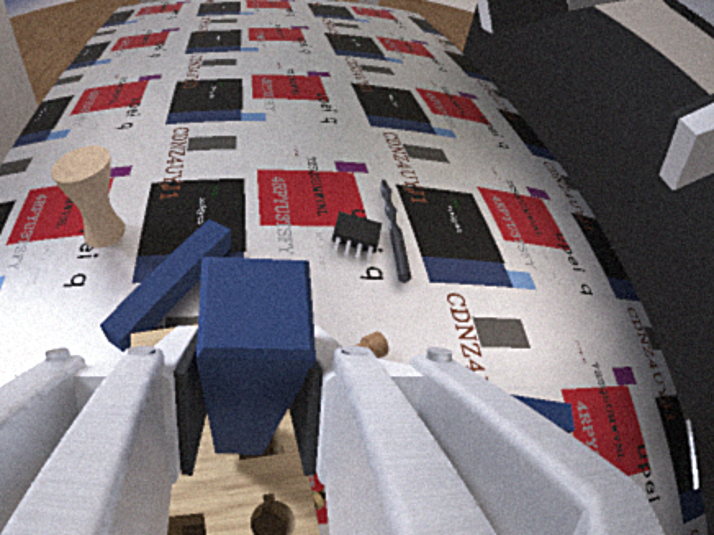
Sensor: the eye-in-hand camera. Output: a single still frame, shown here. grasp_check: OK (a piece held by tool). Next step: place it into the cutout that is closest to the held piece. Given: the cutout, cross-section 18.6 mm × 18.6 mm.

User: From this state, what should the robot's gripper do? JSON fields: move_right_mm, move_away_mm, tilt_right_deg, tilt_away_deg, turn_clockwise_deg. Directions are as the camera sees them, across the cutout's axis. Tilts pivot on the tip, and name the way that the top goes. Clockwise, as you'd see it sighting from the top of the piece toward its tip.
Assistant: {"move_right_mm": 8.0, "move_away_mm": 1.2, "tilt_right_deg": -3, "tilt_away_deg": 7, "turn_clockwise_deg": -8}
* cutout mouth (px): [258, 435]
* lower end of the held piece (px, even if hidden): [238, 432]
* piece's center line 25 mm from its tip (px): [240, 417]
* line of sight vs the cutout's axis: 17 degrees
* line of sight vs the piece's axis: 11 degrees
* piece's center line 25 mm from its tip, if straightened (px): [237, 409]
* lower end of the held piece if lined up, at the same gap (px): [259, 429]
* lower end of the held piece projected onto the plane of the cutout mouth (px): [239, 438]
